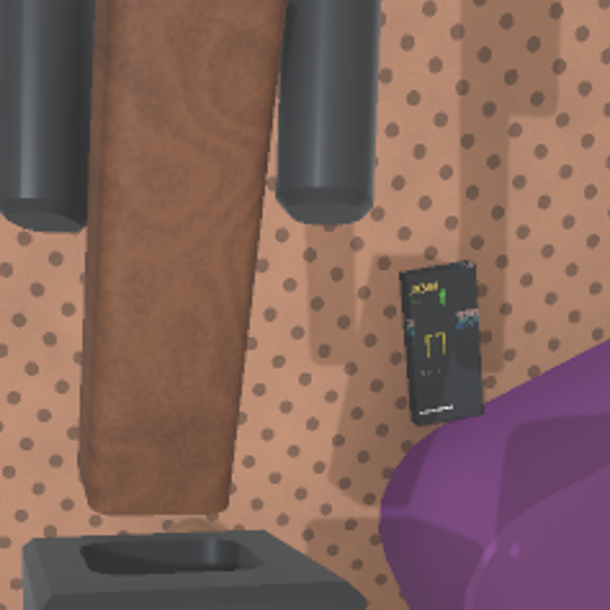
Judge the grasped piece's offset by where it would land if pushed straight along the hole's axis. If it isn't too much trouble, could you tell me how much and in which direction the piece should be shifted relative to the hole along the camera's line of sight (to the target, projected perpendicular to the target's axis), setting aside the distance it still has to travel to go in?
15.6 mm toward the camera
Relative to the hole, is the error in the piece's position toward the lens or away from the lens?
Away from the lens
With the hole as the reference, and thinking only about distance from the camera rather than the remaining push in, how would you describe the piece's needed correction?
Closer to the camera
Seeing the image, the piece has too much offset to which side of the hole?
The left
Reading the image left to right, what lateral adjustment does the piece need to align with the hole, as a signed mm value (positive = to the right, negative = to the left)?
+2.6 mm
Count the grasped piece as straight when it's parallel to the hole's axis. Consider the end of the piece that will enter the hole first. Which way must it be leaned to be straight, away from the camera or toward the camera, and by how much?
Toward the camera, 18°
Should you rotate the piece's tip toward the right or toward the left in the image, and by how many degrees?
Toward the right, 4°
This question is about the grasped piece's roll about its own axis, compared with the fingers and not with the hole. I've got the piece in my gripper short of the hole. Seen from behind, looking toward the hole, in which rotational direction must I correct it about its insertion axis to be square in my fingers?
Clockwise
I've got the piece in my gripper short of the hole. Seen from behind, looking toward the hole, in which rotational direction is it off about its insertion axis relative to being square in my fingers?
Counter-clockwise
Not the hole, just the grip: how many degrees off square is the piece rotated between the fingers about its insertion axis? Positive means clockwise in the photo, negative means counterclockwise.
-27°
